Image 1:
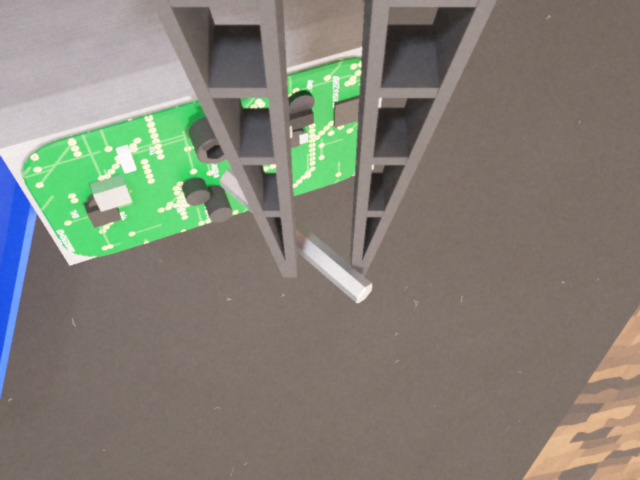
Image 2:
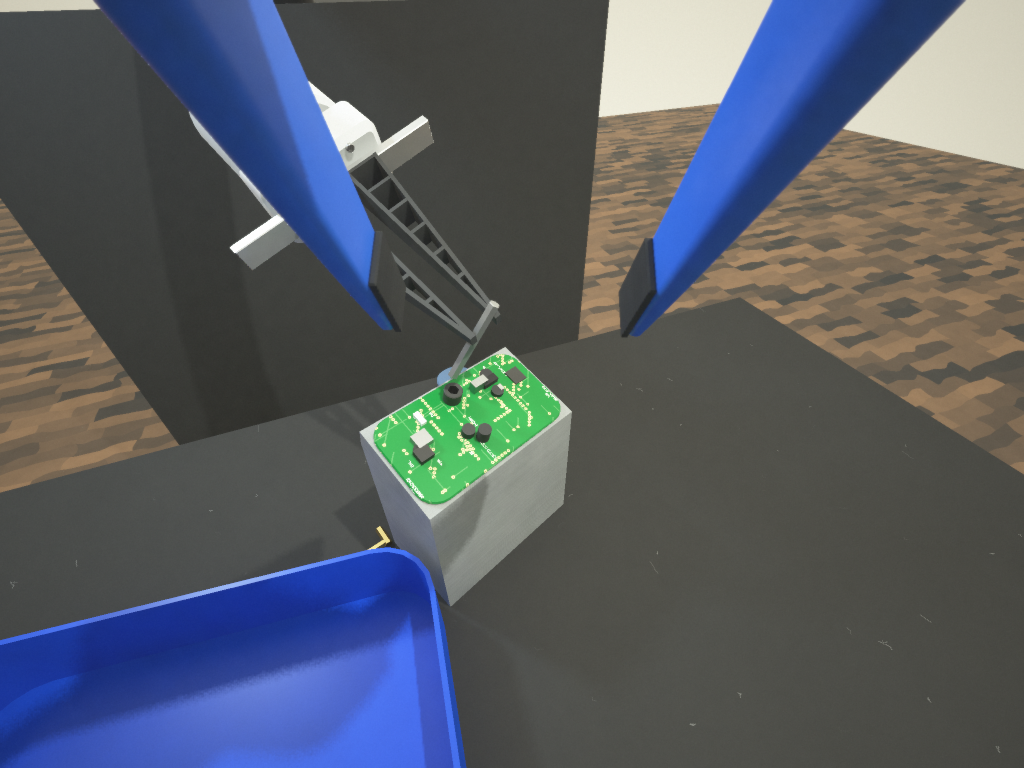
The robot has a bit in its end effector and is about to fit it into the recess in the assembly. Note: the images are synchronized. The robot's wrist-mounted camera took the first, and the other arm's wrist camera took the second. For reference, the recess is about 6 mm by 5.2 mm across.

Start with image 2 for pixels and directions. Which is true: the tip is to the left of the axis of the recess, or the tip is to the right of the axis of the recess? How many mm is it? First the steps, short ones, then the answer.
Tip at (452, 376), recess at (453, 389)
Gap along the axis ≈ 9.7 mm
Pushed straight in, it lands at (450, 387)
Its miss has a component of 3.2 px to the left
Scale that way ≈ 1.92 px/mm
Offset = 3.2 / 1.92 = 1.7 mm
Final answer: 1.7 mm left
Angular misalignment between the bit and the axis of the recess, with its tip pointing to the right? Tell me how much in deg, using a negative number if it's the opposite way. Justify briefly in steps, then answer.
Tip at (452, 376)
30 mm back along its center line: (479, 330)
If it were straight, that would be at (459, 336)
The difference has a component of 19.1 px to the right
At about 2.16 px/mm, that's 19.1 / 2.16 = 8.8 mm
Its rear end leans asin(8.8 / 30) = 17° that way, so its tip points to the left
Final answer: -17
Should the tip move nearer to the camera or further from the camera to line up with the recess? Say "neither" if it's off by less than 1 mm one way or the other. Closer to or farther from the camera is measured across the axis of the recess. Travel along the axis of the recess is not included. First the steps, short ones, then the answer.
Image 2: tip at (452, 376), recess at (453, 389)
Image 1: tip at (227, 176), recess at (216, 152)
Let g be the gap along the axis, d the offset away from image 2's camera, and s the offset to the right in image 2
s ≈ -1.6 mm
In image 2 it looks 6.9 mm out along the axis: 0.58 g + 0.81 d = 6.9
In image 1 it looks 6.4 mm out along the axis: 0.79 g - 0.37 d + 0.48 s = 6.4
Solving: g = 9.8 mm, d = 1.5 mm
Final answer: Nearer
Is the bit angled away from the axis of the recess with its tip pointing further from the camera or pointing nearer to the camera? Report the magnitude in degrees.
18° nearer
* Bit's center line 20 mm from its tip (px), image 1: (284, 225)
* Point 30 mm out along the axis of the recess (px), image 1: (254, 248)
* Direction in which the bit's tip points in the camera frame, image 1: [-0.72, -0.61, 0.33]
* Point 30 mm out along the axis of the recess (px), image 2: (459, 353)
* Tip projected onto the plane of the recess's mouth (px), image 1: (215, 146)
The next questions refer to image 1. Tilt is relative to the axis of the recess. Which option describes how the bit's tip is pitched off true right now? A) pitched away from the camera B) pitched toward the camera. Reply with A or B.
B
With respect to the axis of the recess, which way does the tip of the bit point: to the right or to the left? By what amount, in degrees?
25° left
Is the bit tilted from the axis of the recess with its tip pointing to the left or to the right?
Left
